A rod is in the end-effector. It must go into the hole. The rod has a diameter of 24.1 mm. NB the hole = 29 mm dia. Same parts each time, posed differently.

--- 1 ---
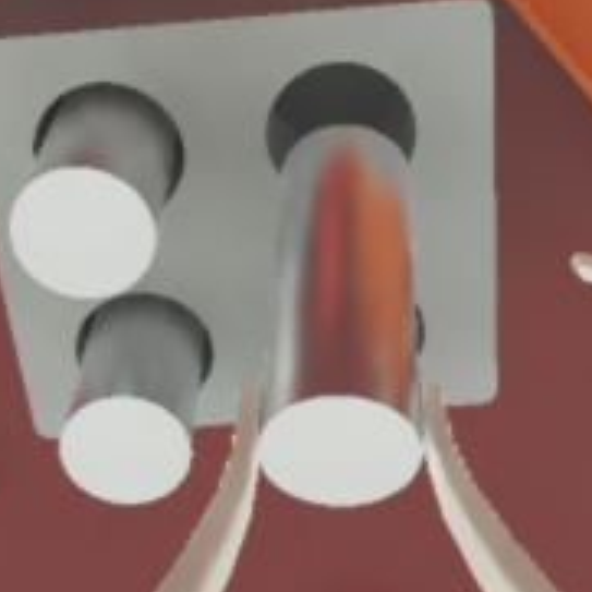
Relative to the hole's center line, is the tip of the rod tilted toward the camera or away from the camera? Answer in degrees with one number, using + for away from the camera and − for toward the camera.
-12.6

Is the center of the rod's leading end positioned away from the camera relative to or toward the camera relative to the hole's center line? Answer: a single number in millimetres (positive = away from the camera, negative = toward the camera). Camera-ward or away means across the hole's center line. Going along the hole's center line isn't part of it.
+5.4
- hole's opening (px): (341, 135)
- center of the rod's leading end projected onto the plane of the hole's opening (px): (343, 161)

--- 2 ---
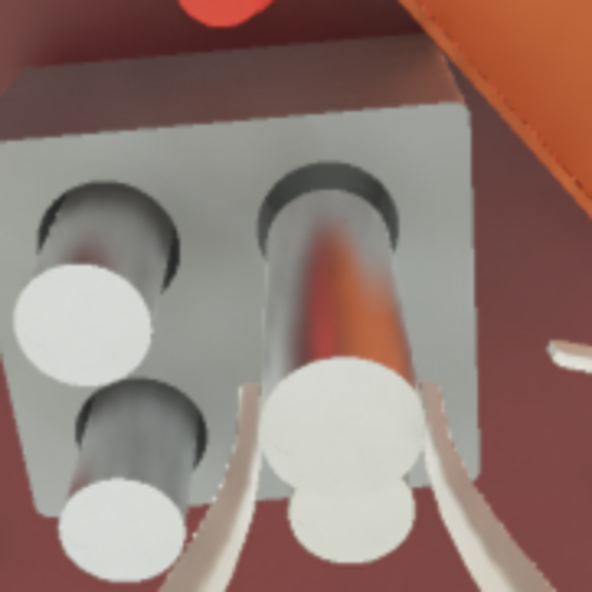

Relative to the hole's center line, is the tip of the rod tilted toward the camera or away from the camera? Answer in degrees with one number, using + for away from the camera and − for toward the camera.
0.0

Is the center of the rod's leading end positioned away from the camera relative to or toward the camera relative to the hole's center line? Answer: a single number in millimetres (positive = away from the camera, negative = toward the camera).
-0.5
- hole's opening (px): (328, 229)
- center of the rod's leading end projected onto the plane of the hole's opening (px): (326, 227)

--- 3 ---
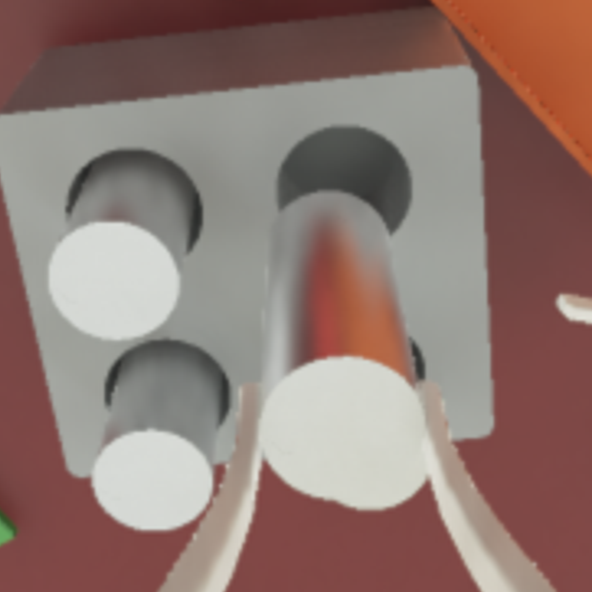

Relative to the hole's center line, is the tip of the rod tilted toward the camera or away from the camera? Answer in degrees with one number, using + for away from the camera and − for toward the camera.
0.0

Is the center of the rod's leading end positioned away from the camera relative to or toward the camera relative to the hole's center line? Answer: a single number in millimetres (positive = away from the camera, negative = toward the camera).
+2.7
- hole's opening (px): (344, 191)
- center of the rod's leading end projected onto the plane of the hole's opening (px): (324, 205)

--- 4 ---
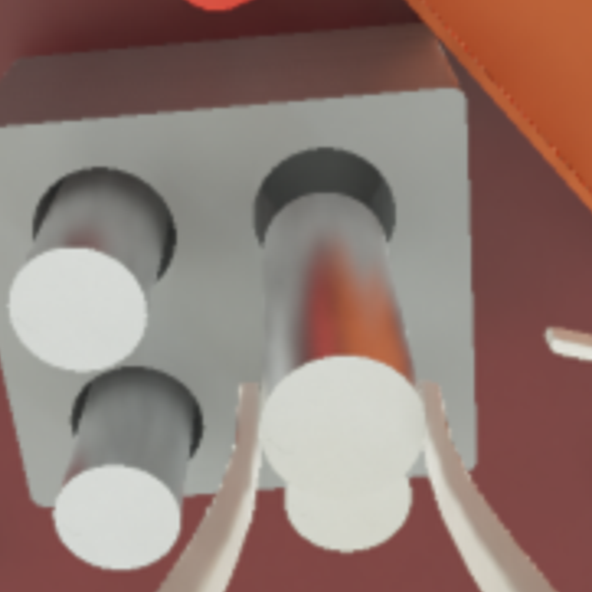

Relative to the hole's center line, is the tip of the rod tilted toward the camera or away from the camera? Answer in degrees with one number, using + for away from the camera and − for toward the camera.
+0.3

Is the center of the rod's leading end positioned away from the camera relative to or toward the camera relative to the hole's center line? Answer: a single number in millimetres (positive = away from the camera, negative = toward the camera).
+2.9
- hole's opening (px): (324, 216)
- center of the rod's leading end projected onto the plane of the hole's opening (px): (323, 229)
